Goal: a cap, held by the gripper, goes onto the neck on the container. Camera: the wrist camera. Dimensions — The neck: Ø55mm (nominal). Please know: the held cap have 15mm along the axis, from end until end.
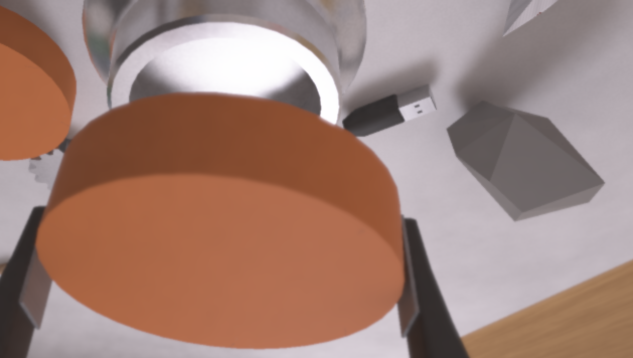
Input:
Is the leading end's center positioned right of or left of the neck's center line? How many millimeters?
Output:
Right, 1.2 mm

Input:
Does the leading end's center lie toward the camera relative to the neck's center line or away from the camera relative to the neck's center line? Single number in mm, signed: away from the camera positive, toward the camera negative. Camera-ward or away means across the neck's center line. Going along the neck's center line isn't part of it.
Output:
-12.9

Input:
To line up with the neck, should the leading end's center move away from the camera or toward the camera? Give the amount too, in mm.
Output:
Away, 12.9 mm

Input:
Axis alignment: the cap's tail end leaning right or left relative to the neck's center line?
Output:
Left

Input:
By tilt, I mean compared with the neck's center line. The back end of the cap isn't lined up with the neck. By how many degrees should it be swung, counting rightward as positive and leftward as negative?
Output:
+6°

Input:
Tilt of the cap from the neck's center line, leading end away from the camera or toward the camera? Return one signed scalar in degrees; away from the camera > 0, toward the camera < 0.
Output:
1
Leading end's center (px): (231, 212)
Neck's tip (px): (226, 114)
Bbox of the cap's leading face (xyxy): [62, 90, 398, 287]
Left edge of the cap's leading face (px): (65, 195)
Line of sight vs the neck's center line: 48 degrees
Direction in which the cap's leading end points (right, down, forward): [0.07, -0.85, 0.52]
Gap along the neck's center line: 35.8 mm
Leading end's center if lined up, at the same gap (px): (224, 246)
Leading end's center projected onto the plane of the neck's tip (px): (232, 73)
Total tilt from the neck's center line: 6 degrees
